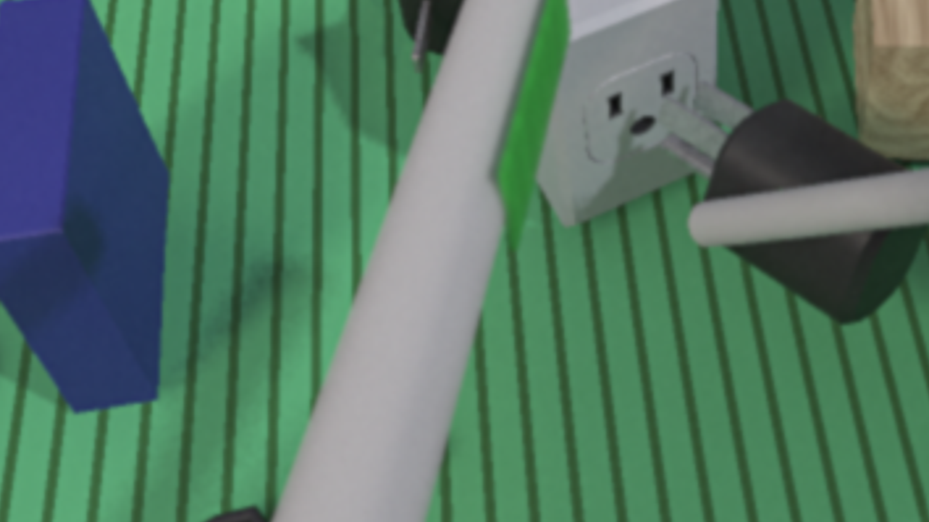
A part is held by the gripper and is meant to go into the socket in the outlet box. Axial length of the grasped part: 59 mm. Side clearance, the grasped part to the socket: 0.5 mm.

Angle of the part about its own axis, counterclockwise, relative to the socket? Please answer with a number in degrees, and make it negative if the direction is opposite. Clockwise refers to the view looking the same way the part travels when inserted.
-25

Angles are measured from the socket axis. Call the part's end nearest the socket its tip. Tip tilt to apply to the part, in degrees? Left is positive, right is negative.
-21°

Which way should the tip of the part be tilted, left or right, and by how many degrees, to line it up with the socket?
Right, 21 degrees
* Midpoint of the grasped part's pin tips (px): (673, 119)
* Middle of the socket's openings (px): (642, 109)
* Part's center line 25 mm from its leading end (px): (764, 176)
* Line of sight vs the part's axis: 65°
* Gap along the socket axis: 0.0067 m
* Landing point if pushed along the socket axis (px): (659, 98)
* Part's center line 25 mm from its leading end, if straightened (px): (729, 202)
